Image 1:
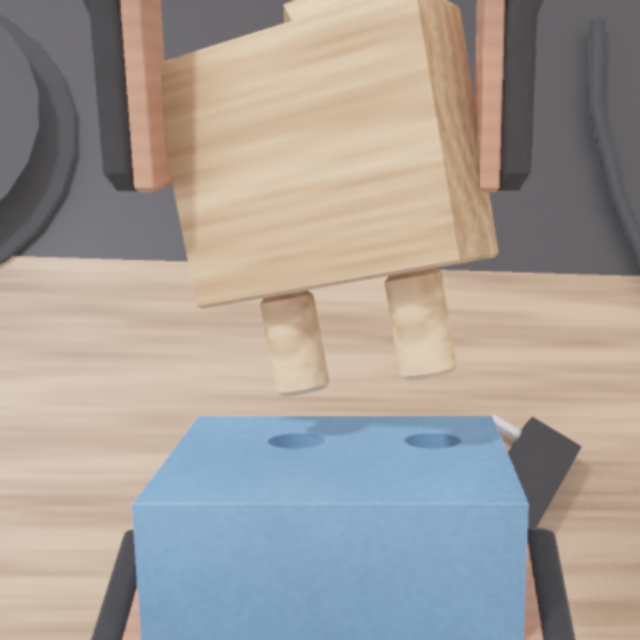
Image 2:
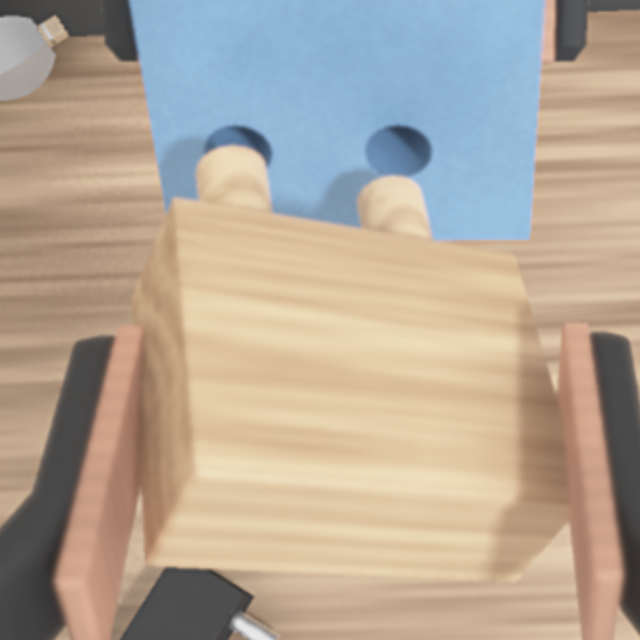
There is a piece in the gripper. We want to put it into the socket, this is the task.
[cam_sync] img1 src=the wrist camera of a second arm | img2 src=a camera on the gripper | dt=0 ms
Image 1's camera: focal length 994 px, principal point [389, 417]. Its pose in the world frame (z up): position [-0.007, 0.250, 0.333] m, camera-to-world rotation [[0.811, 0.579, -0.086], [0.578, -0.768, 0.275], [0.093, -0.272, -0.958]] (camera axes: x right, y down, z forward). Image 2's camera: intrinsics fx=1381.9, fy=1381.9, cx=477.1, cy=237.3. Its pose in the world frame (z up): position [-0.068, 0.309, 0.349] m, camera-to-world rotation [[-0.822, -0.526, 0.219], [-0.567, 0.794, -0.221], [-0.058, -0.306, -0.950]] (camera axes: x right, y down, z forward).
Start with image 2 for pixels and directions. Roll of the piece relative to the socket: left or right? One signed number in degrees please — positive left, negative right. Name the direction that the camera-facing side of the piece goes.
-24

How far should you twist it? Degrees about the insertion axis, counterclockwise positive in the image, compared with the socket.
+24

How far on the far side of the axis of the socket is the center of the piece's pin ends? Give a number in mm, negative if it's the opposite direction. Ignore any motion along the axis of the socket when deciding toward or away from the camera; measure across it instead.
-2

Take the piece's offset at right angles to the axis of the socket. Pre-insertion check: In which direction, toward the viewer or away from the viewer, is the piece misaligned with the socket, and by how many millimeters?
Toward the viewer, 2 mm

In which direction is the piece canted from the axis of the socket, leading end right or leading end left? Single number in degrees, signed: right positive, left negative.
-11

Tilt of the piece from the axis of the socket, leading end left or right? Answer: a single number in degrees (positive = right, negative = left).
-11

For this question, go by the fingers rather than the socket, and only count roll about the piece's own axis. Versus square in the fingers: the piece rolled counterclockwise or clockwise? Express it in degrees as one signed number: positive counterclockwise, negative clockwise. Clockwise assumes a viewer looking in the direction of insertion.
-24

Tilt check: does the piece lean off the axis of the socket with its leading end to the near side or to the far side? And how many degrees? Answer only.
Near side, 5 degrees

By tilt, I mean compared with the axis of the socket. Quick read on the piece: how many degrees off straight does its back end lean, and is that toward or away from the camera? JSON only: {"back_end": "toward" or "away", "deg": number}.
{"back_end": "away", "deg": 5}

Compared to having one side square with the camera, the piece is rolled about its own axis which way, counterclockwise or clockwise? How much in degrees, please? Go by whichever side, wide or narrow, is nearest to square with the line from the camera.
Clockwise, 27 degrees

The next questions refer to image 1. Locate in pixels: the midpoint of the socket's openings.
[364, 440]

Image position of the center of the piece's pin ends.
[365, 383]

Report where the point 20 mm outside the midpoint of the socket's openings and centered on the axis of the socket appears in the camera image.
[363, 275]

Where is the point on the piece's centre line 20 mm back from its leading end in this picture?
[334, 213]

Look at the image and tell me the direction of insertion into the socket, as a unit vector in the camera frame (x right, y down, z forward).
[0.00, 0.97, 0.25]

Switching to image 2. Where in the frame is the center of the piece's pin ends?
[311, 181]

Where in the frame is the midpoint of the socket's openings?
[318, 152]

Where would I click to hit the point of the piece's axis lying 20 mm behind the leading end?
[339, 340]

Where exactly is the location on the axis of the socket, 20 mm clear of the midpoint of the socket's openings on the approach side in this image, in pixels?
[306, 286]

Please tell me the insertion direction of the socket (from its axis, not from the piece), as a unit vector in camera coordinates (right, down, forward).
[-0.03, -0.67, 0.74]

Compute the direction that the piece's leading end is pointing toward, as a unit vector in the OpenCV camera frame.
[-0.20, -0.73, 0.65]

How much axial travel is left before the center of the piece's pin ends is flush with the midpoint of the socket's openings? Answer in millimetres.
8 mm

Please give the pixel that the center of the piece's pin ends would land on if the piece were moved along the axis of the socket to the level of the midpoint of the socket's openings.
[316, 134]

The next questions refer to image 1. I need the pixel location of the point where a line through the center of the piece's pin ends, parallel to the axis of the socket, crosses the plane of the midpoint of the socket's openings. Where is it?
[365, 445]

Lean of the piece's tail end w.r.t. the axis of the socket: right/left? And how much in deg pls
Left, 10 degrees

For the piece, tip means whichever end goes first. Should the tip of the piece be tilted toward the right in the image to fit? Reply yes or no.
no
